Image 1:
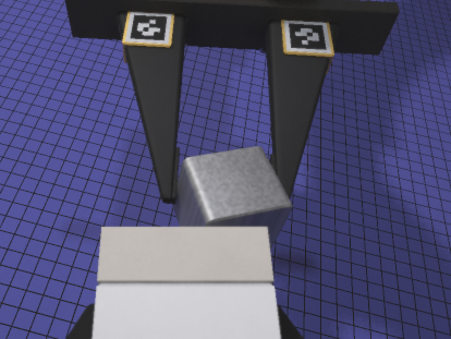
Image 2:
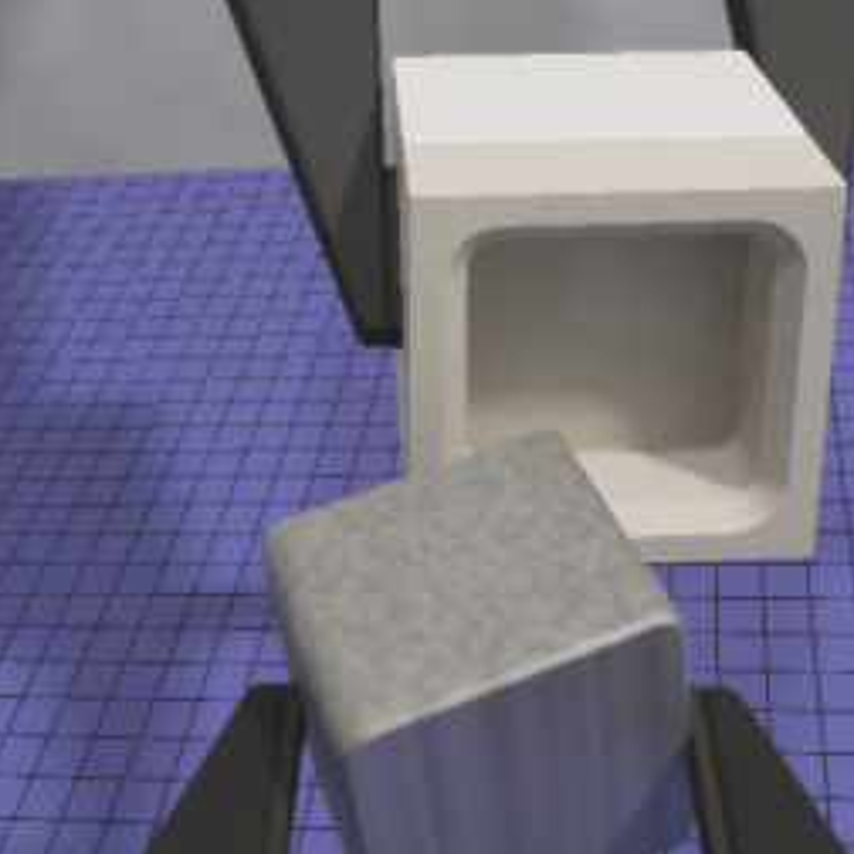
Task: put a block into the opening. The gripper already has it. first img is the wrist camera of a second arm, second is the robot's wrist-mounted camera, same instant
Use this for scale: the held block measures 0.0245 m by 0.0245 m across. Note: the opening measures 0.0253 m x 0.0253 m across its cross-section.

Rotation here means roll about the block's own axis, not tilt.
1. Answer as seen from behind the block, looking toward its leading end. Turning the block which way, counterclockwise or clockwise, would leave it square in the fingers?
Clockwise
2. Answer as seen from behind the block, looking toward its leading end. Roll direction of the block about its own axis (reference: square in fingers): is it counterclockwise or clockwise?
Counterclockwise
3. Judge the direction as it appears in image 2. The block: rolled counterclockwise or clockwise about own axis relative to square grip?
Counterclockwise
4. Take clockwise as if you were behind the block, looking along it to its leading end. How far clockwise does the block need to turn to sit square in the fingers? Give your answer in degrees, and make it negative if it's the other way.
6.9
